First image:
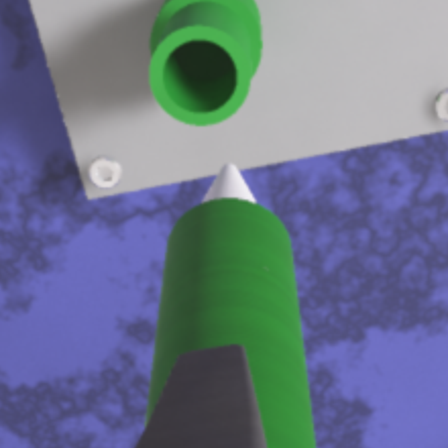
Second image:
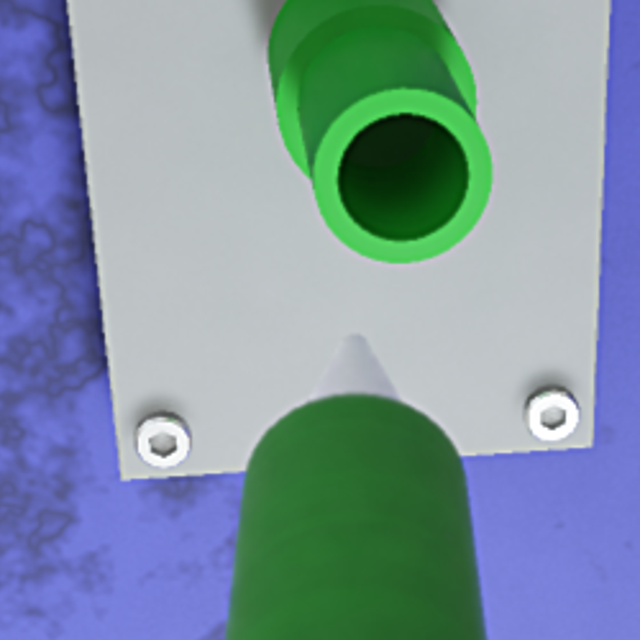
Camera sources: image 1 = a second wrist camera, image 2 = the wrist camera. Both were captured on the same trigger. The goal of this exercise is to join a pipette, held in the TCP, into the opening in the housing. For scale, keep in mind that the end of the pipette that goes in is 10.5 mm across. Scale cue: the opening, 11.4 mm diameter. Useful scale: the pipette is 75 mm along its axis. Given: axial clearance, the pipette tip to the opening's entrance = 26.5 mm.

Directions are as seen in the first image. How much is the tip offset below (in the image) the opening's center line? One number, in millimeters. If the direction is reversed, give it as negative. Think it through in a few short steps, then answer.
Tip at x=228, y=171, opening at x=200, y=77
Gap along the axis ≈ 26.5 mm
Pushed straight in, it lands at x=232, y=114
Its miss has a component of 37.5 px toward the bottom of the picture
Scale that way ≈ 6.38 px/mm
Offset = 37.5 / 6.38 = 5.9 mm
Answer: +5.9
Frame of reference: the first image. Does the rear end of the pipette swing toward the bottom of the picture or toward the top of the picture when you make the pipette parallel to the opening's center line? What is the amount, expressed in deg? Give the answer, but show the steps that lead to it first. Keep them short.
Tip at x=228, y=171
30 mm back along its center line: x=229, y=292
If it were straight, that would be at x=223, y=270
The difference has a component of 22.8 px toward the bottom of the picture
At about 8.94 px/mm, that's 22.8 / 8.94 = 2.6 mm
Its rear end leans asin(2.6 / 30) = 5° that way, so its tip points toward the top of the picture
Answer: 5° up
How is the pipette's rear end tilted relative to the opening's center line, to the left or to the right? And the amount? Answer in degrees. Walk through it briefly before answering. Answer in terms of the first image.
Tip at x=228, y=171
30 mm back along its center line: x=229, y=292
If it were straight, that would be at x=223, y=270
The difference has a component of 5.6 px to the right
At about 9.94 px/mm, that's 5.6 / 9.94 = 0.6 mm
Its rear end leans asin(0.6 / 30) = 1° that way, so its tip points to the left
Answer: 1° right
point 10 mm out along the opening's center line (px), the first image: x=196, y=93
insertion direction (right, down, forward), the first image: [-0.01, -0.40, 0.92]
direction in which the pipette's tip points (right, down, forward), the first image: [-0.03, -0.48, 0.88]
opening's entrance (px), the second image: x=403, y=178
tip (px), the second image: x=354, y=346
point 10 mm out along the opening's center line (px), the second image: x=417, y=217
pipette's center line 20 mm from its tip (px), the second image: x=355, y=478
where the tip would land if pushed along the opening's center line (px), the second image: x=327, y=222
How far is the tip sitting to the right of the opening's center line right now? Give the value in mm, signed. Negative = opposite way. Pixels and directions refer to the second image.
-7.4
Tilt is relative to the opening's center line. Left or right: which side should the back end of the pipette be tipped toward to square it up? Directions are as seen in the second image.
Right
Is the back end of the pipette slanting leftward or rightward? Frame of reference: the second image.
It slants leftward.
